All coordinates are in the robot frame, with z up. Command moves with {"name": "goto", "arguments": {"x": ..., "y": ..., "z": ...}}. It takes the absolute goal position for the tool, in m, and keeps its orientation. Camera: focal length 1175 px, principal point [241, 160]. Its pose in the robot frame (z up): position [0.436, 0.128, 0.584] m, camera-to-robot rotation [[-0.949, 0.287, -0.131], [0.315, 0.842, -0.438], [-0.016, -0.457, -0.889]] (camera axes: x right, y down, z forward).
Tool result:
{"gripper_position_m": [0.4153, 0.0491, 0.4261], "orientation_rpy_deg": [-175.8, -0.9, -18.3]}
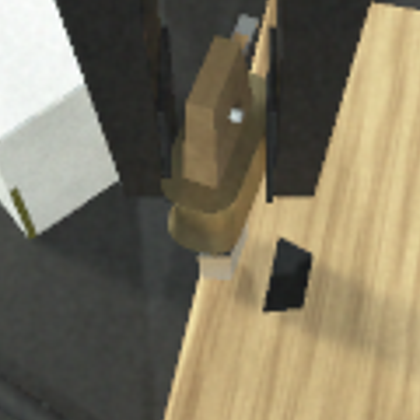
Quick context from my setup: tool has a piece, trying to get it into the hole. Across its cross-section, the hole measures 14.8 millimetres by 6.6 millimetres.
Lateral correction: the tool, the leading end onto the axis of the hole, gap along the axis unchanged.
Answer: {"name": "goto", "arguments": {"x": 0.4059, "y": 0.0561, "z": 0.4261}}
